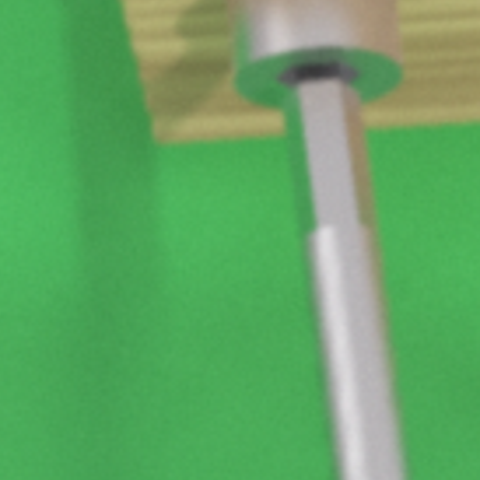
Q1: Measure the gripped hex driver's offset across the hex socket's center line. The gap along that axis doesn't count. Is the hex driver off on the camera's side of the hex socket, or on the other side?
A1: the camera's side
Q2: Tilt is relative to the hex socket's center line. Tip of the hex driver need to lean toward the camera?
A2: Yes
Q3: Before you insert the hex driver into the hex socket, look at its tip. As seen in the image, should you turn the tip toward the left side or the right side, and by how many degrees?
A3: The right side, 3.0 degrees
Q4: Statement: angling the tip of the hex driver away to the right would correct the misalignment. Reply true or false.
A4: true
